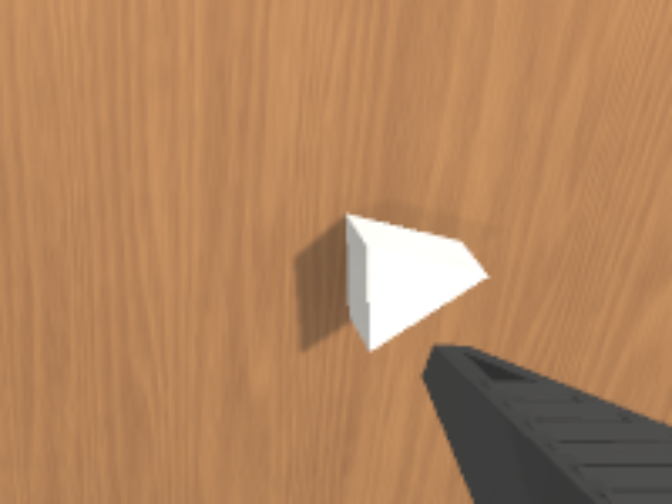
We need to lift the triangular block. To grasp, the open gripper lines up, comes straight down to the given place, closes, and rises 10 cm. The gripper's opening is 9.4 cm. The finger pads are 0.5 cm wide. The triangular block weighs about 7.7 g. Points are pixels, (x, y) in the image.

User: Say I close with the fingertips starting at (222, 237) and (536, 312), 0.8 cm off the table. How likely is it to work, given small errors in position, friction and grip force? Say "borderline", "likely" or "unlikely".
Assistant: borderline
